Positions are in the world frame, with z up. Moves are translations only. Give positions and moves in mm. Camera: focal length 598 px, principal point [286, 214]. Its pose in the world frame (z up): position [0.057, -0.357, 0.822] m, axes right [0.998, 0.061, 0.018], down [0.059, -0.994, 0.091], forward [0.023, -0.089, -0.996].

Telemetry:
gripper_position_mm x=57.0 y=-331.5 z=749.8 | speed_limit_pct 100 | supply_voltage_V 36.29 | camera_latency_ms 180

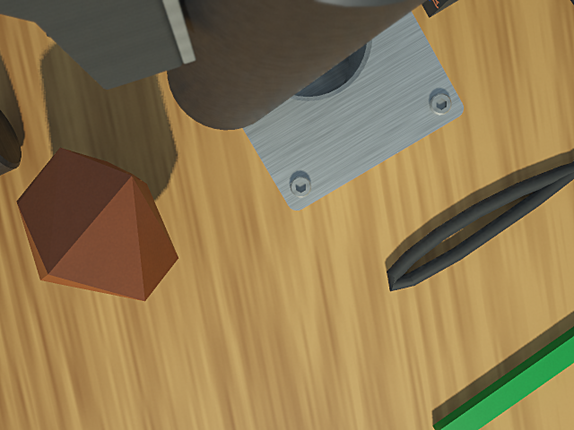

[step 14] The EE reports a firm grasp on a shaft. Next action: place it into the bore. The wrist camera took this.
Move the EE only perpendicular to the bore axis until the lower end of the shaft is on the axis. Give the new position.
x=77.4 y=-318.7 z=749.8

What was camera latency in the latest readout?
180 ms
